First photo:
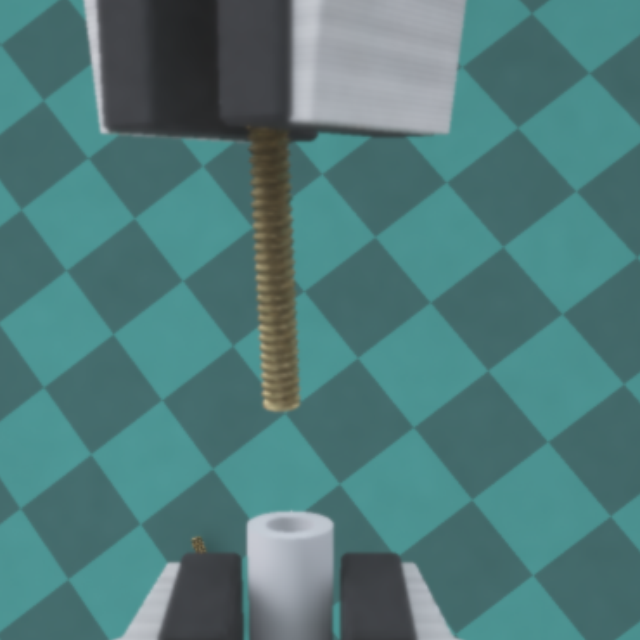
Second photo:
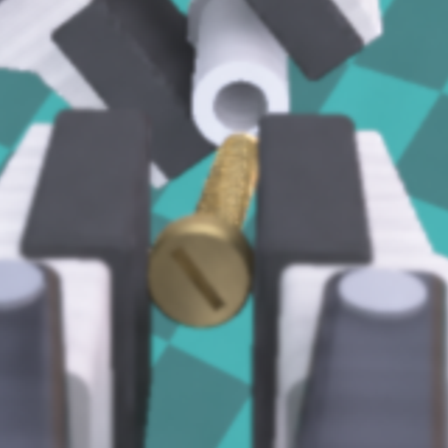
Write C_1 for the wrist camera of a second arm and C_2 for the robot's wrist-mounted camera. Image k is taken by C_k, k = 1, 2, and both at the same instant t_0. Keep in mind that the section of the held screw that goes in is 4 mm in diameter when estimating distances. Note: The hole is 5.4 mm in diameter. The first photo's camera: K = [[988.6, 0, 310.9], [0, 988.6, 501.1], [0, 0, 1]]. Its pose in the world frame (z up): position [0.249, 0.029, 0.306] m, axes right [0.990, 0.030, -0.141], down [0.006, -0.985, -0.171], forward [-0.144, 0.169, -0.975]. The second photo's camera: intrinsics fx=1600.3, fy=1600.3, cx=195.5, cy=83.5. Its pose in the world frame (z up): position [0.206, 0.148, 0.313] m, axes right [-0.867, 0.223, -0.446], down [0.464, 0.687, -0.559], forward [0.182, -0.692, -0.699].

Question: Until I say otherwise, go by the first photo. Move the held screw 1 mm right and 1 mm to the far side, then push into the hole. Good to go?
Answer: No. Tilt the held screw's tail end 2° right and 10° to the far side, pivoting on its tip. Then make that move, and push it straight in.
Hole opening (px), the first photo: [290, 524]
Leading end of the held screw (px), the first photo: [281, 405]
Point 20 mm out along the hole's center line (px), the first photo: [289, 336]
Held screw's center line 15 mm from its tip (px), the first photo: [274, 258]
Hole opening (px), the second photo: [240, 106]
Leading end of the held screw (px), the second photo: [240, 153]
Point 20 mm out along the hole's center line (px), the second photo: [239, 199]
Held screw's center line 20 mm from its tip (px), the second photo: [217, 223]
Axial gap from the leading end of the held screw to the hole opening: 13 mm
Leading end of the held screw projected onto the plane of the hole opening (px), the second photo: [241, 95]
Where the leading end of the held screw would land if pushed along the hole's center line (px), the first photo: [282, 527]
